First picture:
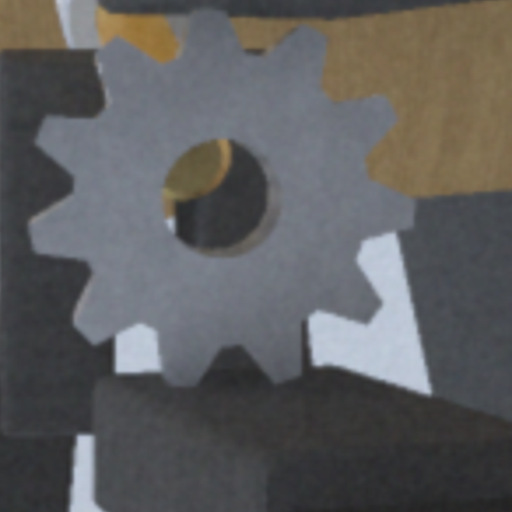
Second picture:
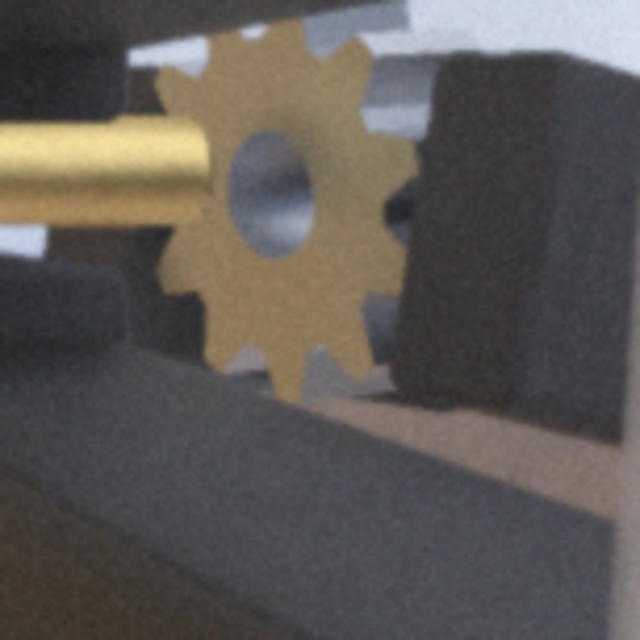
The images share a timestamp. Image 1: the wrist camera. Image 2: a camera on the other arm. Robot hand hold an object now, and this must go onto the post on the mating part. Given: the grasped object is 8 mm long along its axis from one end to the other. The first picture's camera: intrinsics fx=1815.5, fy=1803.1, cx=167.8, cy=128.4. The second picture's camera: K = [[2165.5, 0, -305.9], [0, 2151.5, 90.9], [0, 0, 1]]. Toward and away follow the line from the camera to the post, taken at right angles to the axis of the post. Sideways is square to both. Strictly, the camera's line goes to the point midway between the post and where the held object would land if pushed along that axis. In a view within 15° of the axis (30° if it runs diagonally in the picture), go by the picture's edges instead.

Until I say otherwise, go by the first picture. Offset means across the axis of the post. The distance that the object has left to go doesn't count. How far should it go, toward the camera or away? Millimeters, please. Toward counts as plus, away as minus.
+2 mm
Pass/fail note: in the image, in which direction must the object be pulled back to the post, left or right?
Left
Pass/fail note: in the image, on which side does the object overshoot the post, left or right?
Right
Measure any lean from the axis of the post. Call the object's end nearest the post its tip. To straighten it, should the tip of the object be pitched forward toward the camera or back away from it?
The tip should be pitched forward toward the camera.
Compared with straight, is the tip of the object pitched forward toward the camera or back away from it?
The tip is pitched back away from the camera.
